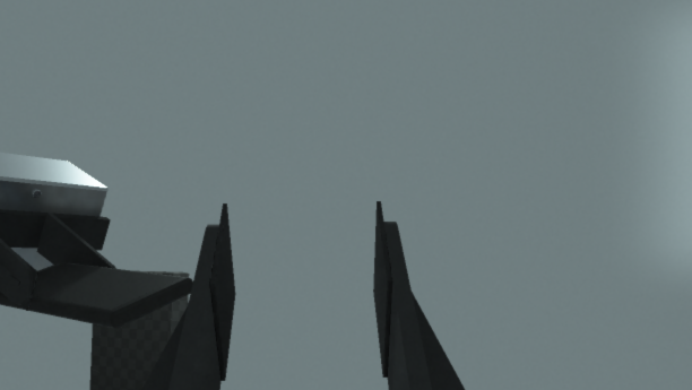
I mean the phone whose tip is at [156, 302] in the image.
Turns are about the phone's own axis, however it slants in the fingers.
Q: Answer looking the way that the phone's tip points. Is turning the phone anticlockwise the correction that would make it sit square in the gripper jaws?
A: Yes
